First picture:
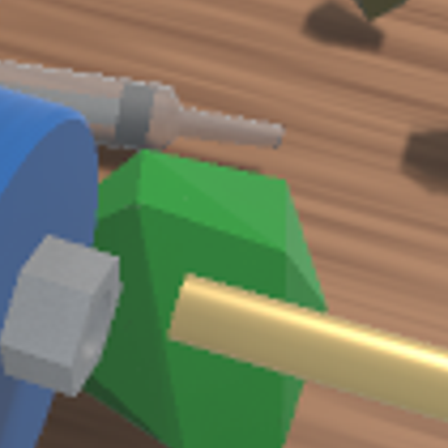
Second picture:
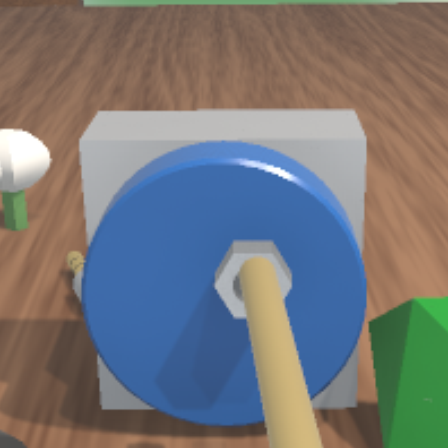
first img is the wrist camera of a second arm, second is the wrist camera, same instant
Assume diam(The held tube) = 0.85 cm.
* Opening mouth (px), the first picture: [96, 327]
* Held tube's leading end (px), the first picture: [178, 306]
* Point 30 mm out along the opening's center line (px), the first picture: [322, 402]
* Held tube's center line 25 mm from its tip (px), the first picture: [374, 364]
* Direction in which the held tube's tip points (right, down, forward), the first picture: [-0.93, -0.30, 0.21]
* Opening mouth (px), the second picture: [253, 285]
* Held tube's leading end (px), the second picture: [257, 274]
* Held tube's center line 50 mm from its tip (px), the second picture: [278, 369]
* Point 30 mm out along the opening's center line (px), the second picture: [253, 333]
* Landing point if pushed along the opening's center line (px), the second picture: [257, 260]
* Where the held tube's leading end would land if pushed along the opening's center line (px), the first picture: [106, 283]
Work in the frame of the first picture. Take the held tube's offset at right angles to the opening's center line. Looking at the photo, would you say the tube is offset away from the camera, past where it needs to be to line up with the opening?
No
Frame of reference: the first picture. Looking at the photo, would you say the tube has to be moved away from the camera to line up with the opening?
Yes
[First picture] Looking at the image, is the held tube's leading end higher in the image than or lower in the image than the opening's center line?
Higher
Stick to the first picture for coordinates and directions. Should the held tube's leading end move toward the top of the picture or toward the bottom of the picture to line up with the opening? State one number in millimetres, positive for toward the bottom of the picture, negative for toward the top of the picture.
5.8
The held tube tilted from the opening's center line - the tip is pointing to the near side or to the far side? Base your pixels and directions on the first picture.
Near side
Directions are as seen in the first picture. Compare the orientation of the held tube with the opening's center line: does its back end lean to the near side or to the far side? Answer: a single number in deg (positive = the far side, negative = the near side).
5
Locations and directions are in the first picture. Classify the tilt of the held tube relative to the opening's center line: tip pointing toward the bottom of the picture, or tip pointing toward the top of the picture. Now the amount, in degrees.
Down, 1°
